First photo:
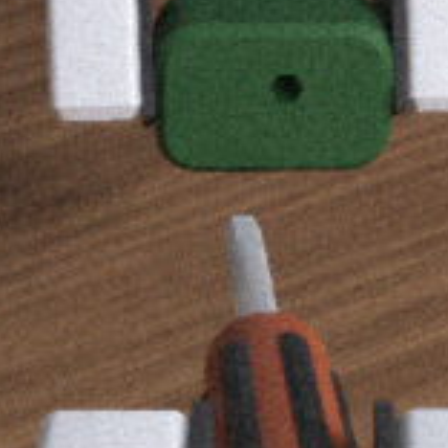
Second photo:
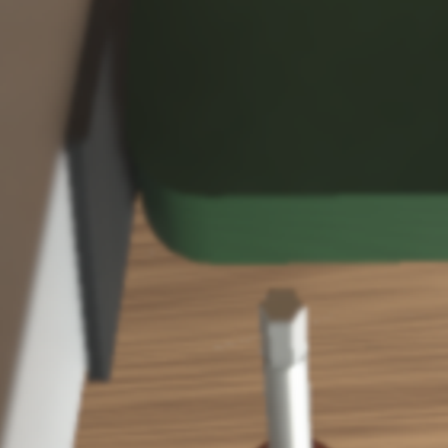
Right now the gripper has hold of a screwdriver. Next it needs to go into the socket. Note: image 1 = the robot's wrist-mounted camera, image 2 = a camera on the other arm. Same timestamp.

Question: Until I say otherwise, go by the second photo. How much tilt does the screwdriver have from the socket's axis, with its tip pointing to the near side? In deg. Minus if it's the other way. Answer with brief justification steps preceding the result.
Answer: Tip at [281, 305]
30 mm back along its center line: [288, 428]
If it were straight, that would be at [289, 397]
The difference has a component of 32.4 px to the near side
At about 8.63 px/mm, that's 32.4 / 8.63 = 3.8 mm
Its rear end leans asin(3.8 / 30) = 7° that way, so its tip points to the far side
So: -7

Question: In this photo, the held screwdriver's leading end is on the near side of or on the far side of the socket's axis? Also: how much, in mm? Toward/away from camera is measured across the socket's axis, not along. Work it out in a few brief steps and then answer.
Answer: The second photo: tip at [281, 305], socket at [370, 163]
The first photo: tip at [241, 229], socket at [286, 89]
Let g be the gap along the axis, d the offset away from the second photo's camera, and s the offset to the right in the second photo
s ≈ -8.9 mm
In the second photo it looks 14.6 mm out along the axis: 0.4 g - 0.91 d - 0.05 s = 14.6
In the first photo it looks 16.6 mm out along the axis: 0.38 g + 0.9 d + 0.22 s = 16.6
Solving: g = 42.0 mm, d = 2.9 mm
So: 2.9 mm to the far side

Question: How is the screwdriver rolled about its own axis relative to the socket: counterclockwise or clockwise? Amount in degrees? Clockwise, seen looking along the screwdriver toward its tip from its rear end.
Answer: 2° counterclockwise

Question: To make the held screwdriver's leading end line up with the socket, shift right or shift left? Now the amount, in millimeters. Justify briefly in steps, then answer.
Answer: Tip at [281, 305], socket at [370, 163]
Gap along the axis ≈ 41.8 mm
Pushed straight in, it lands at [266, 136]
Its miss has a component of 102.8 px left
Scale that way ≈ 11.57 px/mm
Offset = 102.8 / 11.57 = 8.9 mm
So: 8.9 mm right

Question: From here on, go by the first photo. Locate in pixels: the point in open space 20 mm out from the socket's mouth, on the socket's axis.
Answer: [297, 143]

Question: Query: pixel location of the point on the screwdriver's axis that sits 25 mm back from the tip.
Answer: [253, 297]

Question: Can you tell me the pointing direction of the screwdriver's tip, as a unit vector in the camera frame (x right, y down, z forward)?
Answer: [-0.08, -0.37, 0.92]

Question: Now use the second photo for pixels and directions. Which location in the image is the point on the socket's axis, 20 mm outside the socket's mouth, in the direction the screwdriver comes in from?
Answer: [369, 249]

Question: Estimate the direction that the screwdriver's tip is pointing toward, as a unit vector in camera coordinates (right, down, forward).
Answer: [0.01, -0.63, -0.77]

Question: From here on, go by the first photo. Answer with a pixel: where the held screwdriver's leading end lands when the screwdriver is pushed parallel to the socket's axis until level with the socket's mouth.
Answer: [225, 106]

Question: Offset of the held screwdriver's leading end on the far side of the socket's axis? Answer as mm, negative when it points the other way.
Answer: 1.1

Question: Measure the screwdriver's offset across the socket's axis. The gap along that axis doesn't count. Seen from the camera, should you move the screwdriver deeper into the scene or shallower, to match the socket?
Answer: Shallower

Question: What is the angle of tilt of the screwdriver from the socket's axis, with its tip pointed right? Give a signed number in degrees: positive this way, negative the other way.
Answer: -1
